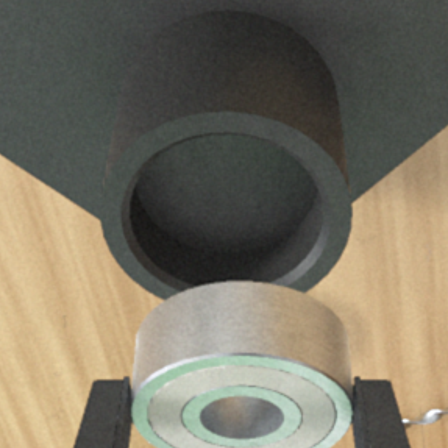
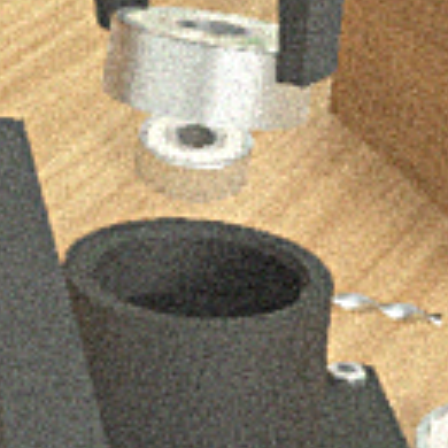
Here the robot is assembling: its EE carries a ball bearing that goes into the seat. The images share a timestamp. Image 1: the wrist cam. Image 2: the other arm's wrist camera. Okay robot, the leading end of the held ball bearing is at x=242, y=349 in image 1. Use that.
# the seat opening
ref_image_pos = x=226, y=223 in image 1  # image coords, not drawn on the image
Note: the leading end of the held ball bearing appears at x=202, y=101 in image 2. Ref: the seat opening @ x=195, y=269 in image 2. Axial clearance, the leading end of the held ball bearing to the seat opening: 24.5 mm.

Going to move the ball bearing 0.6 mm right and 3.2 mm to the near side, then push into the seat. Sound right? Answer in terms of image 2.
No. Swing the ball bearing's back end 5.9 degrees left and 6.4 degrees to the near side, pivoting on its leading end. Then make that move, and push it straight in.
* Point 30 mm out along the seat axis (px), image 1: x=222, y=369
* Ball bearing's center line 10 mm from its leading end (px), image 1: x=241, y=413
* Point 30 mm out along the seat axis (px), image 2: x=208, y=72
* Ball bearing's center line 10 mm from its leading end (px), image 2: x=214, y=33
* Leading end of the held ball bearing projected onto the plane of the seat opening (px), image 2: x=191, y=259
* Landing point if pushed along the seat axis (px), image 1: x=243, y=234
